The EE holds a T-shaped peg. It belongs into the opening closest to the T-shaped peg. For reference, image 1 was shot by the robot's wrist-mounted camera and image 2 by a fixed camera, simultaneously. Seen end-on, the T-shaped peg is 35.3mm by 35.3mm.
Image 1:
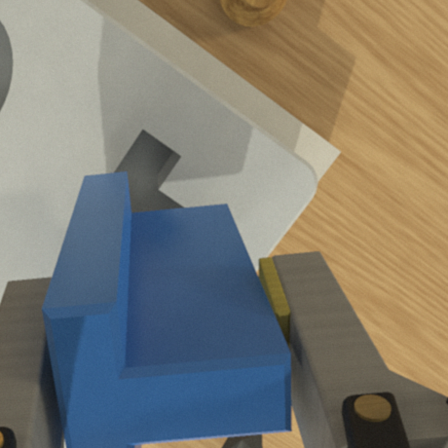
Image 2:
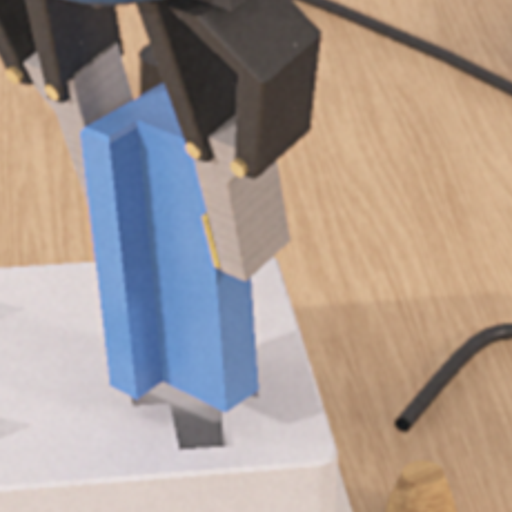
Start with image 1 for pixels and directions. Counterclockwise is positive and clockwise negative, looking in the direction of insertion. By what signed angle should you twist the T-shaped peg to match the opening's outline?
-40°

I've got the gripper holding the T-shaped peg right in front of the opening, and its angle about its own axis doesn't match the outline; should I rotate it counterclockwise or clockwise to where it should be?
Rotate it 40° clockwise.

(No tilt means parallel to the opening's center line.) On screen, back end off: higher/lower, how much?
Lower, 5°

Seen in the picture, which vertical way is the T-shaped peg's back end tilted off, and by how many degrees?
Down, 5°
